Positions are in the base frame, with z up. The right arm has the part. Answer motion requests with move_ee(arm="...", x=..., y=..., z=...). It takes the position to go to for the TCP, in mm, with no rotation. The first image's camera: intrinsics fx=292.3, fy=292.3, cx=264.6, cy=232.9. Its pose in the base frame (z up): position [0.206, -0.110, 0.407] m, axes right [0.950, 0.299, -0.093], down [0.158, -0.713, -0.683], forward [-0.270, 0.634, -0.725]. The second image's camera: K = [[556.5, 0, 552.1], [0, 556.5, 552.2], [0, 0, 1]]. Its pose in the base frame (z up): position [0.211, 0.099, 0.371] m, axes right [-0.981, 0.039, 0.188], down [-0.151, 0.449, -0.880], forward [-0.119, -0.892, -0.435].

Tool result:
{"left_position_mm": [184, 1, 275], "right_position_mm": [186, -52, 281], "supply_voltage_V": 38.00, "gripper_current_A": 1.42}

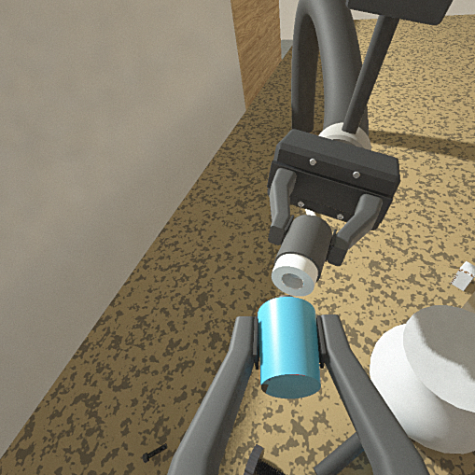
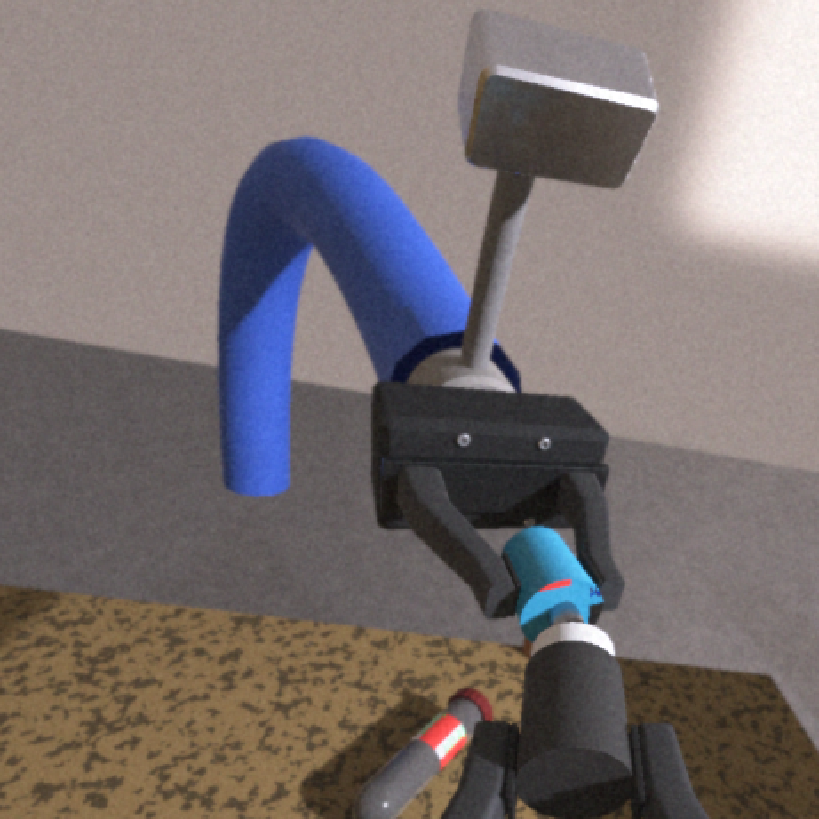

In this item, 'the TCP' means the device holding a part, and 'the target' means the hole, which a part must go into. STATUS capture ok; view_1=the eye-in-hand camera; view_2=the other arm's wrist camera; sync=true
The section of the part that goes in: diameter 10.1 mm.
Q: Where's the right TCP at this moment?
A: [186, -52, 281]

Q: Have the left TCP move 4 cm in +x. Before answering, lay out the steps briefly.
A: Now at [184, 1, 275]
Move by [40, 0, 0]
x: 184 + 40 = 224
y: 1 + 0 = 1
z: 275 + 0 = 275
Final answer: move_ee(arm="left", x=224, y=1, z=275)
